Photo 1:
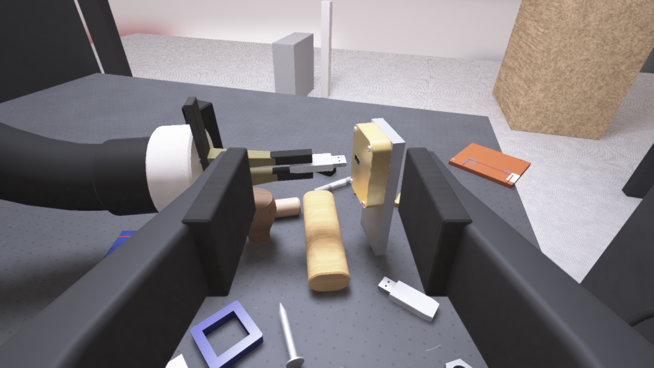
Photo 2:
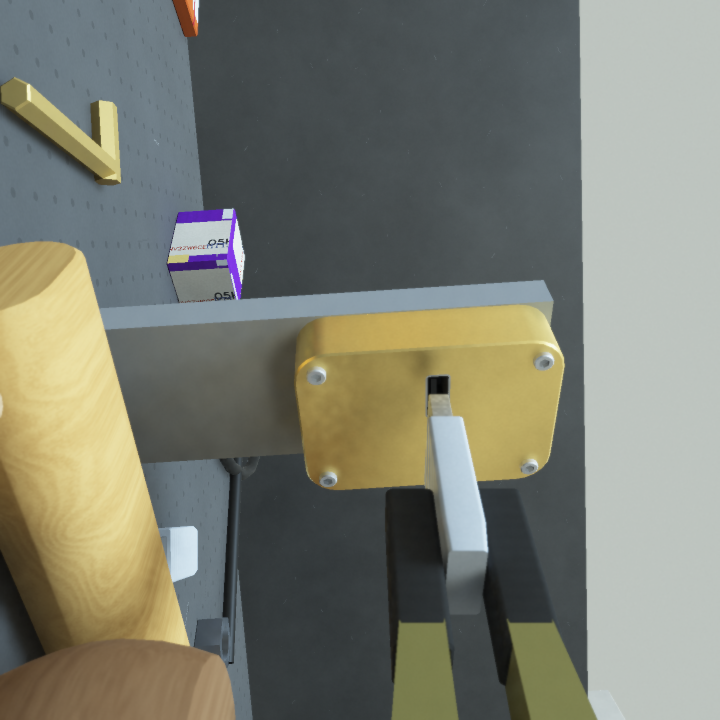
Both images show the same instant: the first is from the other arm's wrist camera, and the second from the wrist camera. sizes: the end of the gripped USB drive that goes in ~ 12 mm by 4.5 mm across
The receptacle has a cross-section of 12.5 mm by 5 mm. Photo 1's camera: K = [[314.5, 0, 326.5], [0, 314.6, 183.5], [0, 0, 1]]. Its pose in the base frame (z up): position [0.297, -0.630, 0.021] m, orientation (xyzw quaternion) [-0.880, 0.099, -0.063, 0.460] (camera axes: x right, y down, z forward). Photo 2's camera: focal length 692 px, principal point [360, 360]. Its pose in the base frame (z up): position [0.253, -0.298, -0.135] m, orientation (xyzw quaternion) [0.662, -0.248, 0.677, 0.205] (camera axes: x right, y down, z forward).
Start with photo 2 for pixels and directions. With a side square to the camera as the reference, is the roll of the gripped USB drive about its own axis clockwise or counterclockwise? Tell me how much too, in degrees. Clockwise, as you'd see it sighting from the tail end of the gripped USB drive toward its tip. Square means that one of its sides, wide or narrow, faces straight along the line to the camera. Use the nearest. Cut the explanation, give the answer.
11° clockwise
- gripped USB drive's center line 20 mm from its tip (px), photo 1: [322, 162]
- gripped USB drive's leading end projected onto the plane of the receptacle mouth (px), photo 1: [356, 159]
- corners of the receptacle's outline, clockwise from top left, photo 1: [355, 153], [359, 160], [359, 165], [354, 158]

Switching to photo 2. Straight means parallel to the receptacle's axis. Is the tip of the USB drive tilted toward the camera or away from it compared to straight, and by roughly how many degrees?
Away from the camera, 7°

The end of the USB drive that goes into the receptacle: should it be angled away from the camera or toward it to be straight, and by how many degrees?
Toward the camera, 7°
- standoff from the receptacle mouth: 9.7 mm
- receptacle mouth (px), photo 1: [357, 159]

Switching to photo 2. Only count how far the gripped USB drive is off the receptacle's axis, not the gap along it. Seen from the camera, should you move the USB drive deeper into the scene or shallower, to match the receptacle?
Deeper

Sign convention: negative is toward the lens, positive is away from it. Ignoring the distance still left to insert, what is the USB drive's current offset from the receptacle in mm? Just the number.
-2.7
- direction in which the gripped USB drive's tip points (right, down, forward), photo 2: [0.00, -0.51, 0.86]
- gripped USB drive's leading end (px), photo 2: [437, 415]
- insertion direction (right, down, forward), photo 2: [-0.04, -0.61, 0.79]
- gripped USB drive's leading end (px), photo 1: [345, 160]
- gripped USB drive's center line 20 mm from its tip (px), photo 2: [446, 473]
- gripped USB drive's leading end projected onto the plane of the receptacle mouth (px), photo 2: [431, 388]
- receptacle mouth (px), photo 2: [437, 396]
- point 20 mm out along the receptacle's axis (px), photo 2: [449, 455]
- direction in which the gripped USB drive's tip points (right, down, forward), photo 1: [0.99, -0.08, 0.09]
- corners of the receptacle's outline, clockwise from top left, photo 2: [427, 376], [448, 375], [447, 415], [427, 416]

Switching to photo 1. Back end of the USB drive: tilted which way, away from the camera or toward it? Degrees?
Away from the camera, 7°

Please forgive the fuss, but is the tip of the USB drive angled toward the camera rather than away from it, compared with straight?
Yes
